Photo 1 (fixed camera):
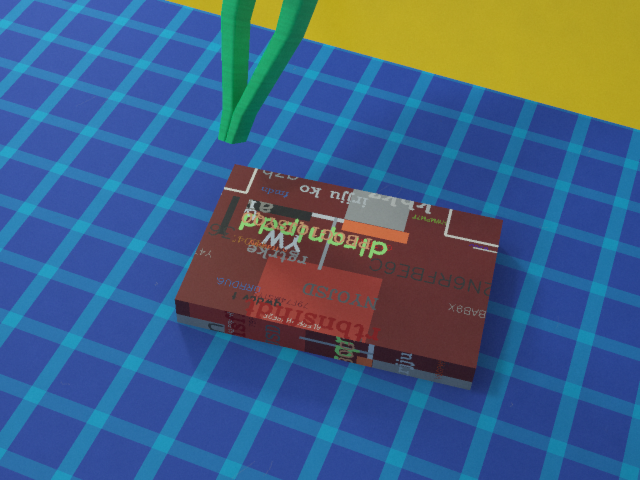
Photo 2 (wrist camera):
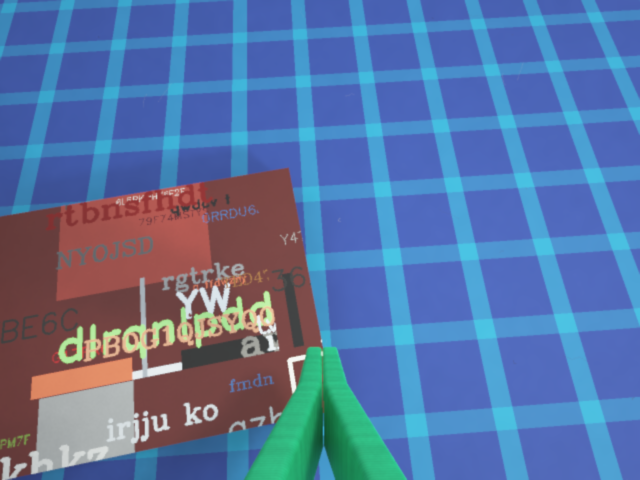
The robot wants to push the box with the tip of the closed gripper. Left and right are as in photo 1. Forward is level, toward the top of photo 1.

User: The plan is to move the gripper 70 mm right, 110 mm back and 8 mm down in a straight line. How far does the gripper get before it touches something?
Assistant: All the way
